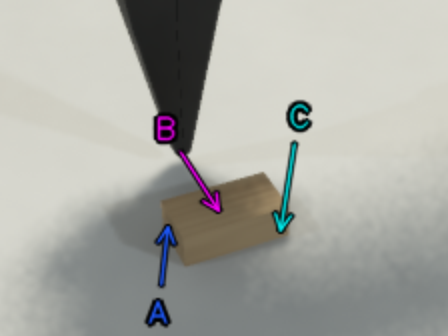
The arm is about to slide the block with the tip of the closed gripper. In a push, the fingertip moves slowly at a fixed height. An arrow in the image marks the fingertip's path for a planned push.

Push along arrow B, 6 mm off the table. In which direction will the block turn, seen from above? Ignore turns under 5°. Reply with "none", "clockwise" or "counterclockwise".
none
